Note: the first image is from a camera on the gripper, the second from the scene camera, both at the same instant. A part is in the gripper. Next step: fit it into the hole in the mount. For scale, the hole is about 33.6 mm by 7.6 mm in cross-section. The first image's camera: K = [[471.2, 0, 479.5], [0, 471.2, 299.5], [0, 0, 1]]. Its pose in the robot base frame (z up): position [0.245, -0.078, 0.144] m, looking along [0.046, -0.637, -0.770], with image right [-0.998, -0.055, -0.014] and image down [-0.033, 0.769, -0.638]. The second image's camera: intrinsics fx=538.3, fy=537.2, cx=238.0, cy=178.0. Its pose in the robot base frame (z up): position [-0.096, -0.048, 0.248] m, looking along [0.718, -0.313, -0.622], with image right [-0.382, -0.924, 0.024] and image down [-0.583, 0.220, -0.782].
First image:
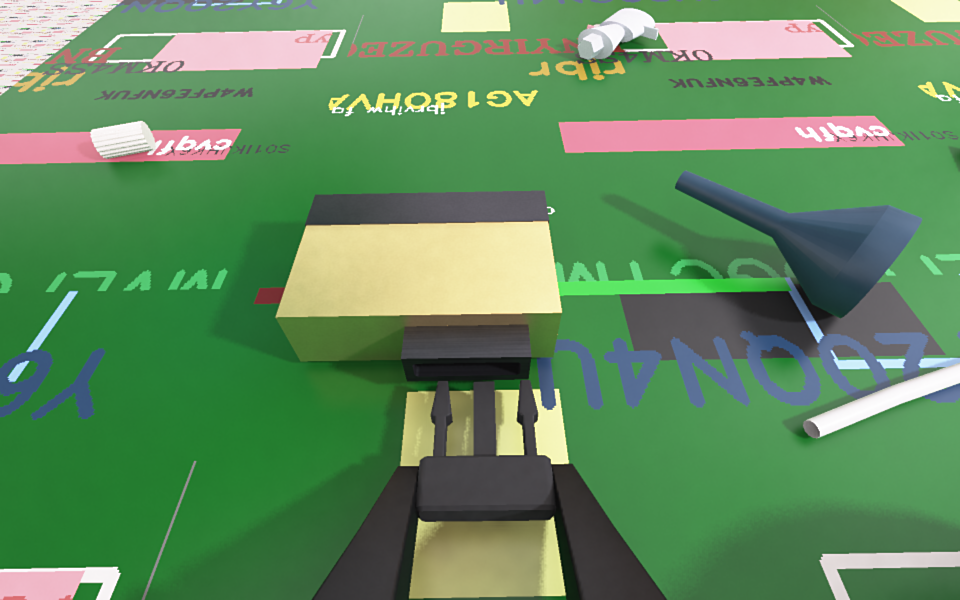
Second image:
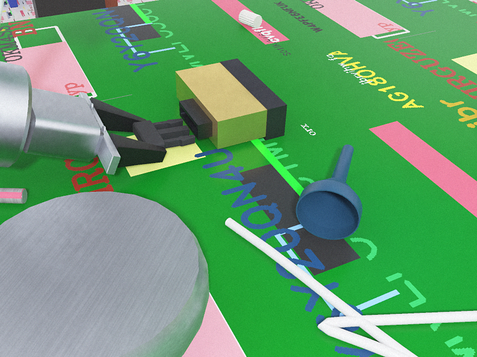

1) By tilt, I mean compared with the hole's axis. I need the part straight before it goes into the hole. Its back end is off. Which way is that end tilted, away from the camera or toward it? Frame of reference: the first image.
Toward the camera.

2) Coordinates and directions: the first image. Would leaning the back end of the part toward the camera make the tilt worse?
Yes

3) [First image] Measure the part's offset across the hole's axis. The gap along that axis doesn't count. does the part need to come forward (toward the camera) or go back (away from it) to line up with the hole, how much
forward, 6 mm

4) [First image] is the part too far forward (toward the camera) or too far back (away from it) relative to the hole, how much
too far back, 6 mm

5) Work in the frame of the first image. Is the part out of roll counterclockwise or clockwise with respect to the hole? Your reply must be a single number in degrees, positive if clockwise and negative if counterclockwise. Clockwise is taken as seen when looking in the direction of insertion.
0

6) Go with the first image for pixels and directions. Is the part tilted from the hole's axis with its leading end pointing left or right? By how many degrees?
0°
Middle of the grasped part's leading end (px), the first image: (484, 386)
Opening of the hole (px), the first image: (466, 369)
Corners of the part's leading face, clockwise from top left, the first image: (437, 381), (530, 379), (529, 391), (439, 392)
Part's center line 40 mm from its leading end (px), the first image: (485, 515)
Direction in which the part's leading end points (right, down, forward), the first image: [-0.01, -0.71, 0.70]
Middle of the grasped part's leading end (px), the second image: (188, 130)
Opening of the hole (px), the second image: (188, 120)
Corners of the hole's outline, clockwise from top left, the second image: (180, 106), (196, 126), (196, 134), (180, 114)
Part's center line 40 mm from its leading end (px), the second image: (139, 138)
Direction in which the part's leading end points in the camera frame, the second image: [0.89, -0.19, 0.41]
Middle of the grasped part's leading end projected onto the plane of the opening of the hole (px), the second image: (191, 129)
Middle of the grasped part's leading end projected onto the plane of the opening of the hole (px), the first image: (484, 379)

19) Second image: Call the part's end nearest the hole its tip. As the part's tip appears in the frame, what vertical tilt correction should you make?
Tip tilted up

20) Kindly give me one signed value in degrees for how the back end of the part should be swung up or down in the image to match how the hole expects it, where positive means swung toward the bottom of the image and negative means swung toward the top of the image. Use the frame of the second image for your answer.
+4°
